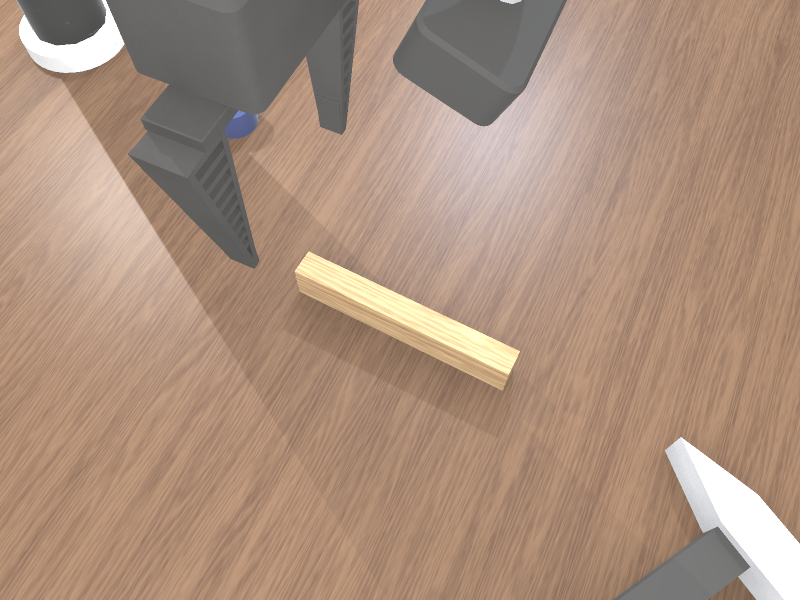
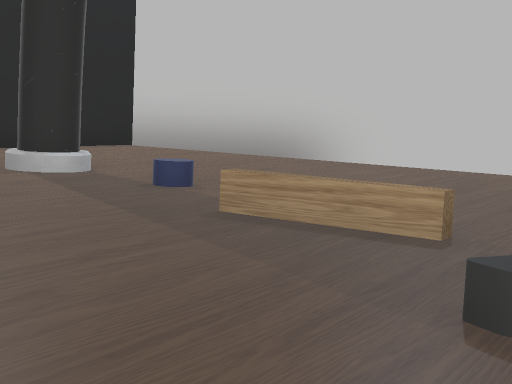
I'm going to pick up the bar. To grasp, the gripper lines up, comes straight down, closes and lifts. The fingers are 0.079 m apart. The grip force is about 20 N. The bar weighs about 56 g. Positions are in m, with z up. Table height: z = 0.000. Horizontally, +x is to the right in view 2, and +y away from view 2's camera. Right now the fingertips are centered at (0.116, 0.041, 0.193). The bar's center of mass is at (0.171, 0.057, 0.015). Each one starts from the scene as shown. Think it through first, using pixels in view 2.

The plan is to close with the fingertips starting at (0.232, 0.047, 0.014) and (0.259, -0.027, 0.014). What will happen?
Open fingertips: (422, 208) and (497, 228)
Their height above the table: 0.014 m
Way in: clear.
The fingers overlap it by 0.016 m from their tips.
They only catch its edge, so the first finger pushes it aside.
Answer: A finger catches its edge, and pushes it aside.

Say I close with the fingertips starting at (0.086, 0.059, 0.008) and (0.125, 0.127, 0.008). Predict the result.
Open fingertips: (200, 205) and (258, 196)
Their height above the table: 0.008 m
Way in: clear.
The fingers overlap it by 0.022 m from their tips.
Width at the pads: 0.018 m
Once gripped, the pads press on it head-on.
Weight: about 56 g
Center of mass: (328, 201), 0.075 m horizontally from the middle of where it's gripped
The pads can hold that.
Answer: It's held firmly, and lifts cleanly.
